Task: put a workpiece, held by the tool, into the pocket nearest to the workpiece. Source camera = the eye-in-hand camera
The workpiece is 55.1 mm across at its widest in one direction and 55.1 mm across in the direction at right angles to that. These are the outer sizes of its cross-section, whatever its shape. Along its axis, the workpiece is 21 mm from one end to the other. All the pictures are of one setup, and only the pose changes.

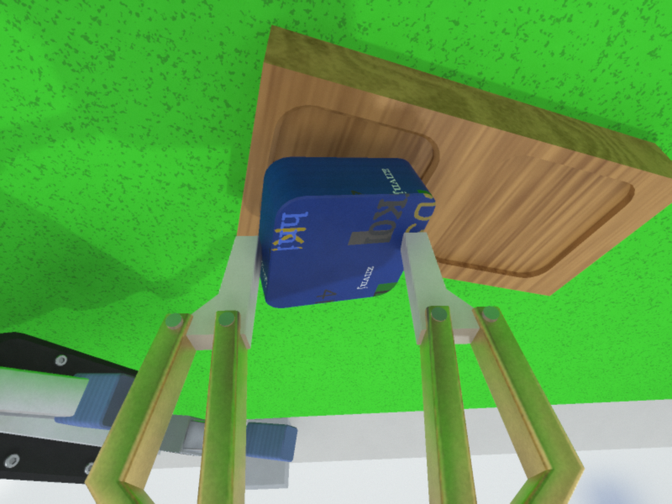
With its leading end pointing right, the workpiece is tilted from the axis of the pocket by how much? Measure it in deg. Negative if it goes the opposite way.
-15.6
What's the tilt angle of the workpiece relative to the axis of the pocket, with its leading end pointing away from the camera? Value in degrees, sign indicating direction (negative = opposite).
+0.3
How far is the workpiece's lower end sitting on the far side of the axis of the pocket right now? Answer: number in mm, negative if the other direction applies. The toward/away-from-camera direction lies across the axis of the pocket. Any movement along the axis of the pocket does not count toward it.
-2
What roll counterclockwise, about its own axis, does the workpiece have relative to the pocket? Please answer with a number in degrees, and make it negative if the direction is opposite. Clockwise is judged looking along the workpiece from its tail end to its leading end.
+4.1
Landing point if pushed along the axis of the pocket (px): (330, 185)
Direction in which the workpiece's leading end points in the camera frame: [-0.29, -0.73, 0.62]
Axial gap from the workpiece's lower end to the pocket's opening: 19 mm

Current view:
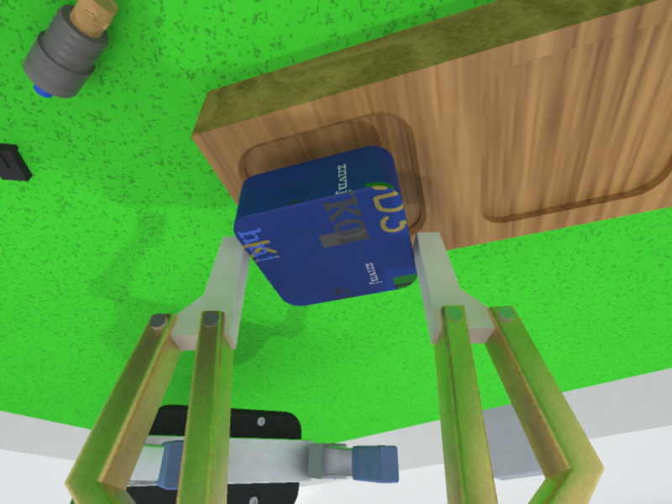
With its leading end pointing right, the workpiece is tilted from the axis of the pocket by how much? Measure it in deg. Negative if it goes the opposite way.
+0.2
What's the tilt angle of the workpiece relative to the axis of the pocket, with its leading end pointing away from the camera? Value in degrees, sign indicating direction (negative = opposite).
0.0
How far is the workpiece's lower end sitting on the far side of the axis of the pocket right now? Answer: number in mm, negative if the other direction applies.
+1
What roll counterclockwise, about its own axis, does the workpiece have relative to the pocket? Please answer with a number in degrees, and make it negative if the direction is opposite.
0.0
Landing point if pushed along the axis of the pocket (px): (331, 199)
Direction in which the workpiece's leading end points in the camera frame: [-0.02, -0.77, 0.64]
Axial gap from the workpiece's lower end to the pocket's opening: 9 mm

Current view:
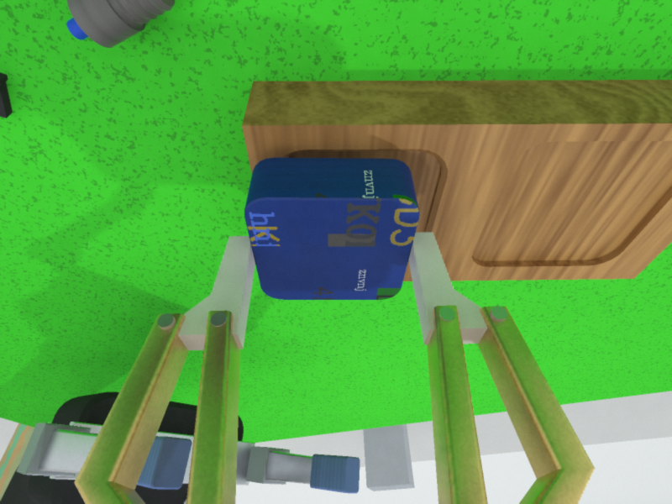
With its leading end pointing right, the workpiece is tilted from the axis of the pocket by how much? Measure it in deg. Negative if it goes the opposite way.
+0.6
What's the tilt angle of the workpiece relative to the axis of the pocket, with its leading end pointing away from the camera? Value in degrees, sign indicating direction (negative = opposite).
+0.3
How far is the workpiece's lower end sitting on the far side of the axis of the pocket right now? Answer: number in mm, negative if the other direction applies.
-8
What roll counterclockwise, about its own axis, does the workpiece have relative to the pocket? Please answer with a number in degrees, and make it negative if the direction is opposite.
-0.6
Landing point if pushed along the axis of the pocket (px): (331, 202)
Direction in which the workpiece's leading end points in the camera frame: [-0.01, -0.76, 0.65]
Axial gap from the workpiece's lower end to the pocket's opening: 8 mm

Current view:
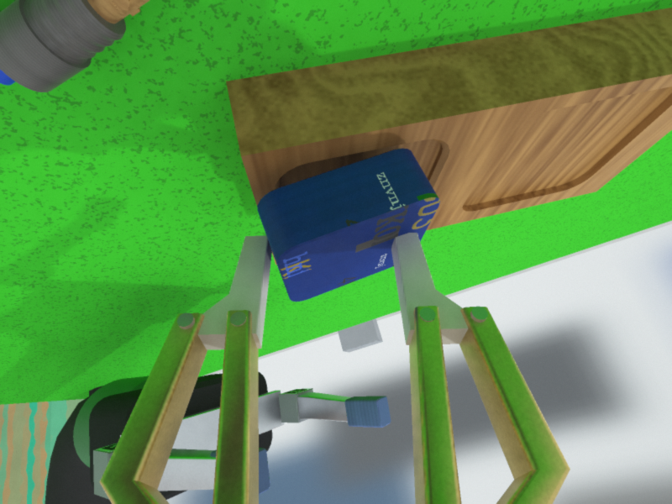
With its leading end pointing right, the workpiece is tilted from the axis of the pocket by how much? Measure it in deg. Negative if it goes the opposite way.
-7.4
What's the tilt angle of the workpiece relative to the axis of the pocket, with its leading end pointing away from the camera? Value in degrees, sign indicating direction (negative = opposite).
-1.3
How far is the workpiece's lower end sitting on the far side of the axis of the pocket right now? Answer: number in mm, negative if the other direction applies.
-12
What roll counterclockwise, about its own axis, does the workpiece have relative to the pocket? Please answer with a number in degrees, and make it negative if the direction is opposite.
+0.8
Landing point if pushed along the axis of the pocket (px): (331, 195)
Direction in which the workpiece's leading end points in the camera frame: [-0.38, -0.86, 0.36]
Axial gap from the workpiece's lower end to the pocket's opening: 7 mm
